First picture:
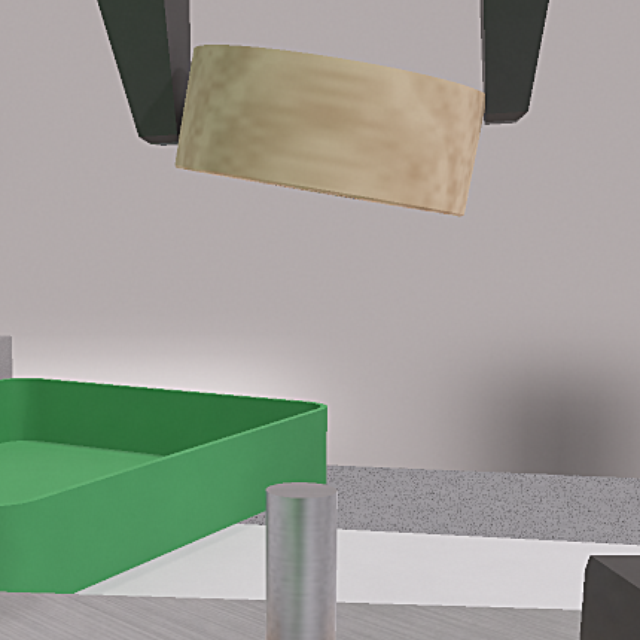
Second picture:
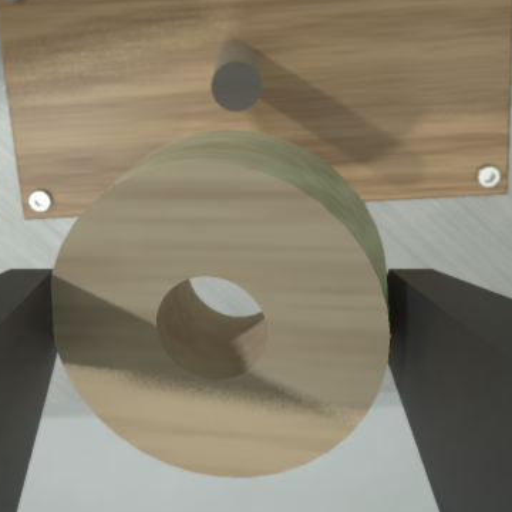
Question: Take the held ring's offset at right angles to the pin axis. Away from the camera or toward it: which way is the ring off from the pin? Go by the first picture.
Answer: away
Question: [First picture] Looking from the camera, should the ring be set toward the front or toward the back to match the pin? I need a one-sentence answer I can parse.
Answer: It should be set toward the front.
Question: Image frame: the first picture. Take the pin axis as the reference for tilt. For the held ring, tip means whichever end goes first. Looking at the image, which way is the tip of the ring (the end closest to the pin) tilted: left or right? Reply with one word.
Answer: left
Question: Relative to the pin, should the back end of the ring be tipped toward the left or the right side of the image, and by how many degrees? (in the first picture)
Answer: Toward the left side, 10 degrees
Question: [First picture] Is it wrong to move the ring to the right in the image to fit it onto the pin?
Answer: Yes
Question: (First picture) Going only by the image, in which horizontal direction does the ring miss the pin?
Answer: Rightward
